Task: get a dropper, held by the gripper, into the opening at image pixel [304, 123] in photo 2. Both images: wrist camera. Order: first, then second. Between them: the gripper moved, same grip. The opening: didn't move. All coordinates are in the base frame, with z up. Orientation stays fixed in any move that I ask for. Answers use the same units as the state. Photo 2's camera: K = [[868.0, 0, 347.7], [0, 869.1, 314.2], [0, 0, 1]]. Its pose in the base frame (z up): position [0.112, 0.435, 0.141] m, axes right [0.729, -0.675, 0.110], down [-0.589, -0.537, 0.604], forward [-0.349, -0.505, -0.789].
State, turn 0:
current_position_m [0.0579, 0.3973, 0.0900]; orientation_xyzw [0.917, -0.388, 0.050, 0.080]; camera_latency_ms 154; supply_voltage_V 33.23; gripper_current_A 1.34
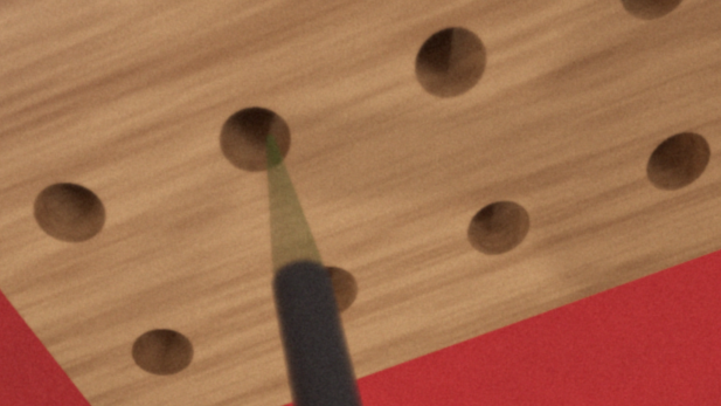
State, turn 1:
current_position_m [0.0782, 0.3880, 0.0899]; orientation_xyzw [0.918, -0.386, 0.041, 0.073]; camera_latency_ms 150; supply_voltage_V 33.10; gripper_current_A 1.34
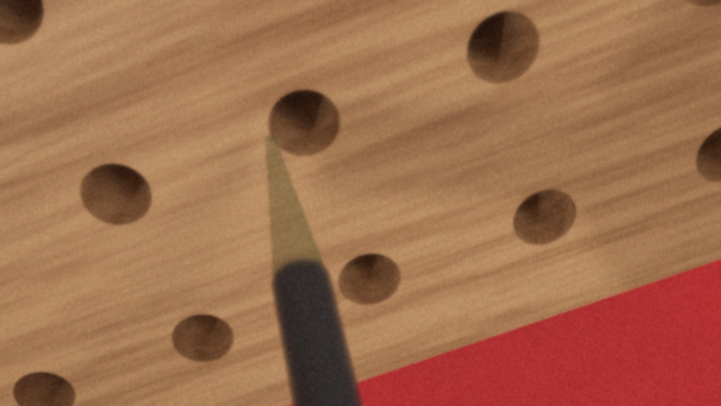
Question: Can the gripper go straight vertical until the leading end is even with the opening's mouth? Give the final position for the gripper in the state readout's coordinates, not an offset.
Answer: [0.0782, 0.3880, 0.0833]
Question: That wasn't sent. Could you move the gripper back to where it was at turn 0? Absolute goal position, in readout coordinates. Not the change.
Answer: [0.0579, 0.3973, 0.0900]
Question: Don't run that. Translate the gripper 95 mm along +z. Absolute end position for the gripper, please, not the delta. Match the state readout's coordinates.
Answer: [0.0782, 0.3880, 0.1849]
